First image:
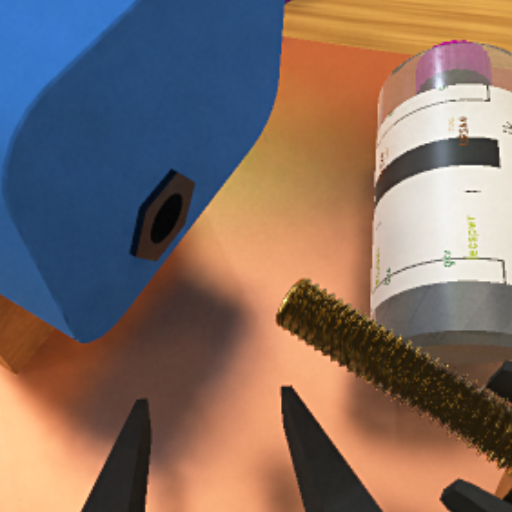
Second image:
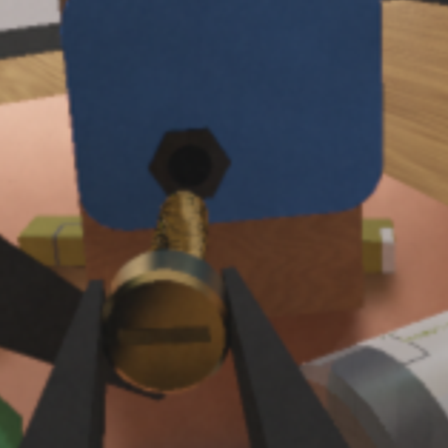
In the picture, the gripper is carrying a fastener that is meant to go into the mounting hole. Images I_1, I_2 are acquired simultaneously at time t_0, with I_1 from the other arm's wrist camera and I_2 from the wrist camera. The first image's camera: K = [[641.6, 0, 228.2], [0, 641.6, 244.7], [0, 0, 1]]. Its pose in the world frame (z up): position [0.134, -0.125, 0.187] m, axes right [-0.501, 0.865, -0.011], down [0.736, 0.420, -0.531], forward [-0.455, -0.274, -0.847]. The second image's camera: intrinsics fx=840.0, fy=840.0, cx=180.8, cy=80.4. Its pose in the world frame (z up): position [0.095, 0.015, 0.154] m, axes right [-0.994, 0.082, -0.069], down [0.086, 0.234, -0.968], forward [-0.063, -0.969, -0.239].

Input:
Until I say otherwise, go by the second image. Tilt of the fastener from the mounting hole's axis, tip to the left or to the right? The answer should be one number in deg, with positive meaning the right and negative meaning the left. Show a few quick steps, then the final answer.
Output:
Tip at (184, 214)
50 mm back along its center line: (164, 334)
If it were straight, that would be at (205, 351)
The difference has a component of 37.3 px to the left
At about 7.03 px/mm, that's 37.3 / 7.03 = 5.3 mm
Its back end leans asin(5.3 / 50) = 6° that way, so its tip points to the right
So: 6
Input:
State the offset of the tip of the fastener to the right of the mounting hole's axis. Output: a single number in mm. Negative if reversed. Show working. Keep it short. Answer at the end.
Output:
Tip at (184, 214), mounting hole at (189, 166)
Gap along the axis ≈ 27.9 mm
Pushed straight in, it lands at (176, 167)
Its miss has a component of 13.2 px to the left
Scale that way ≈ 4.3 px/mm
Offset = 13.2 / 4.3 = 3.1 mm
So: -3.1
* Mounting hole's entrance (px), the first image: (166, 218)
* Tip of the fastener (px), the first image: (290, 300)
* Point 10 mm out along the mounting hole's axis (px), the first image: (212, 242)
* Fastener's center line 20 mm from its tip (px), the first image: (394, 365)
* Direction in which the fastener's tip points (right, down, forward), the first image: [-0.79, -0.48, 0.38]
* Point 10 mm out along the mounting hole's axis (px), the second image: (192, 181)
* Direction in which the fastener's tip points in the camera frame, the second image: [0.06, -0.18, 0.98]
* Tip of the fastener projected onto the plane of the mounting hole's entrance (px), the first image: (157, 231)
